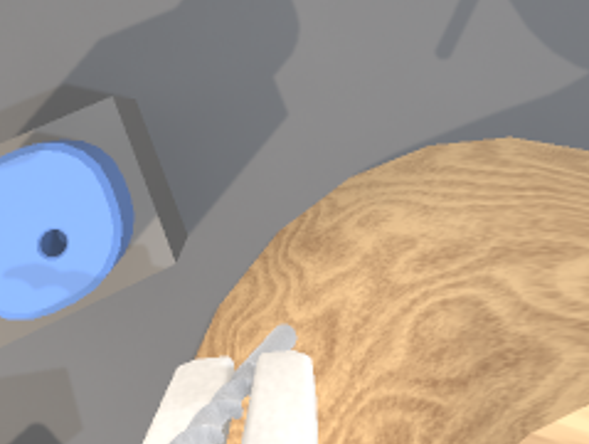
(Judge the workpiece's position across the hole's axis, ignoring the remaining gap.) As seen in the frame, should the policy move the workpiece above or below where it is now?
Above

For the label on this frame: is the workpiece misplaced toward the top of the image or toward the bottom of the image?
Bottom

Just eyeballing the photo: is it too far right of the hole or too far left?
It's too far right.

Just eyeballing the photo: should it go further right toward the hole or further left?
It should go further left.

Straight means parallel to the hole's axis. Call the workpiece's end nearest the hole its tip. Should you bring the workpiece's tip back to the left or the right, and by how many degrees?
The left, 11°

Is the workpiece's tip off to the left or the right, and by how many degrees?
The right, 11°

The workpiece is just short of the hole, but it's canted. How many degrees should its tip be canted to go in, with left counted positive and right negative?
+11°

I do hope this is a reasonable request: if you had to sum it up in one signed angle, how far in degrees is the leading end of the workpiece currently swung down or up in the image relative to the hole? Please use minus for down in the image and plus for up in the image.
-3°
